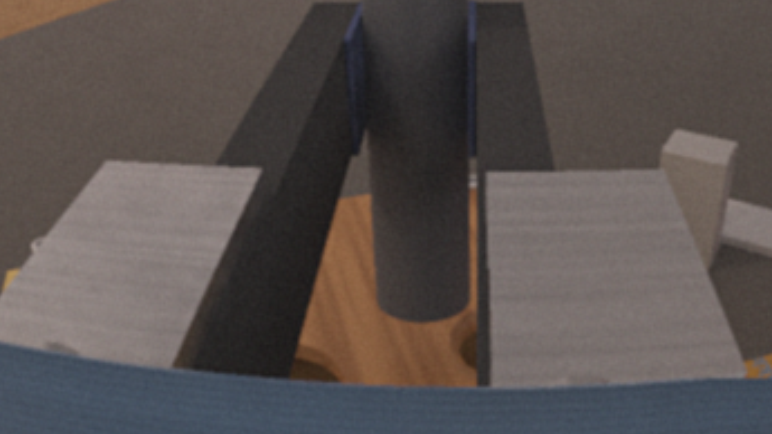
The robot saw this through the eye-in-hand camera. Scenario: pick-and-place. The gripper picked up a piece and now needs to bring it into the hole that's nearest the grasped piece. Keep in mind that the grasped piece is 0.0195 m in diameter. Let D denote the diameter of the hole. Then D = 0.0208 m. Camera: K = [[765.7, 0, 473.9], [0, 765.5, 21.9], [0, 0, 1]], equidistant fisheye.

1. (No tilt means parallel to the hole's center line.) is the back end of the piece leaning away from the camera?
yes

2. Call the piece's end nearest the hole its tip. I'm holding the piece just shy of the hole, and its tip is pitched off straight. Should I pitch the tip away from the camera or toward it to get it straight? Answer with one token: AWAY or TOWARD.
AWAY

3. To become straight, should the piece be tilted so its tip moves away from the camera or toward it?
It should be tilted so its tip moves away from the camera.

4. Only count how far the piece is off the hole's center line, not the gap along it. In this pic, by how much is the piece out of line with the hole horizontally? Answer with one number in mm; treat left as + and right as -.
+17.3 mm

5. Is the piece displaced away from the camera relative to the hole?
No

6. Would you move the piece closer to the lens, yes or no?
No

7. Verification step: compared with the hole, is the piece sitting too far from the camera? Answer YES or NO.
NO
